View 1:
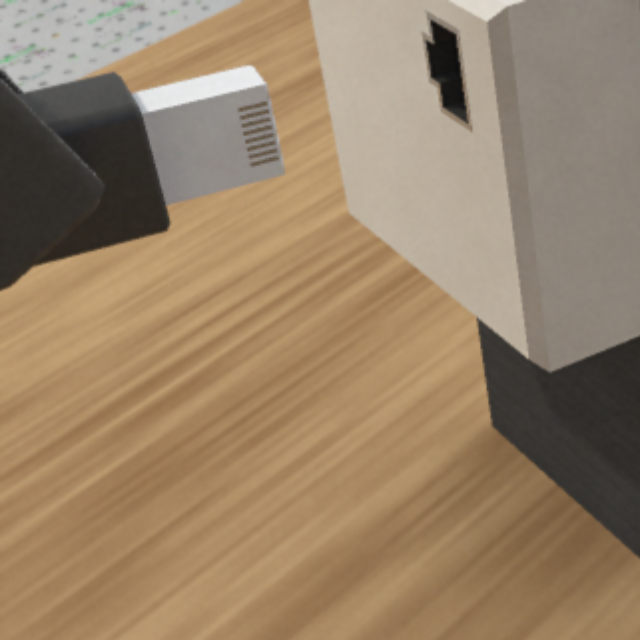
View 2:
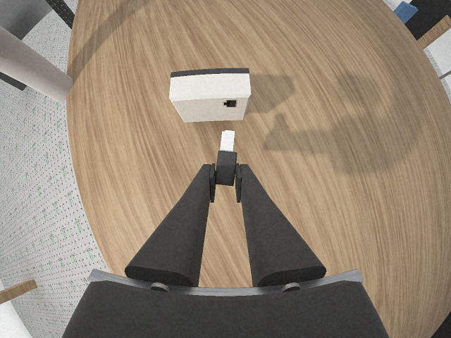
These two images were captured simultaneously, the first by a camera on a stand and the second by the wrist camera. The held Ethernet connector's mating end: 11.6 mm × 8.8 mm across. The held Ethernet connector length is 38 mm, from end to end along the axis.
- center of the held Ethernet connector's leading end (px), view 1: (269, 119)
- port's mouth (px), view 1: (449, 71)
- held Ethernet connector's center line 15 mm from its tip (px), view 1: (145, 150)
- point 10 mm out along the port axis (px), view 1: (378, 94)
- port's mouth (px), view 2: (231, 103)
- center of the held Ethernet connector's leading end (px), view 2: (229, 132)
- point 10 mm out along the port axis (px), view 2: (231, 115)
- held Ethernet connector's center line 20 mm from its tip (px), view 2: (226, 160)
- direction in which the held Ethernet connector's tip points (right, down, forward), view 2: [0.11, -0.99, 0.09]
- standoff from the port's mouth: 23.5 mm
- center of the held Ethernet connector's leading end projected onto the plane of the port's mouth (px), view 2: (228, 103)
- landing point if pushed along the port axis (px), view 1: (441, 66)

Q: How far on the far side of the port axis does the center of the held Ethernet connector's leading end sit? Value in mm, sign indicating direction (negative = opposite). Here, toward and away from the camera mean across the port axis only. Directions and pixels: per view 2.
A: -0.2

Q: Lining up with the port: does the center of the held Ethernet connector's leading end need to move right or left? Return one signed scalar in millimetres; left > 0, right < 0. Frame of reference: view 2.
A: -2.0

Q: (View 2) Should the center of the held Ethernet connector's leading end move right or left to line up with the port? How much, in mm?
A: 2.0 mm right

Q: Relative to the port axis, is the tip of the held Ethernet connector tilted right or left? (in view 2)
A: right

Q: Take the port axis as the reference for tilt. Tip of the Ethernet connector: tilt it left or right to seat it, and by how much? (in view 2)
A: Left by 8.0°

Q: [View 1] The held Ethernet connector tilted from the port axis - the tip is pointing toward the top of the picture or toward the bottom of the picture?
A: down

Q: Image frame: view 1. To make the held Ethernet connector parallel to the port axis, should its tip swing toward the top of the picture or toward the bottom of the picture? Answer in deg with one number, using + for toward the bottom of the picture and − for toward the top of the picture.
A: -3.2
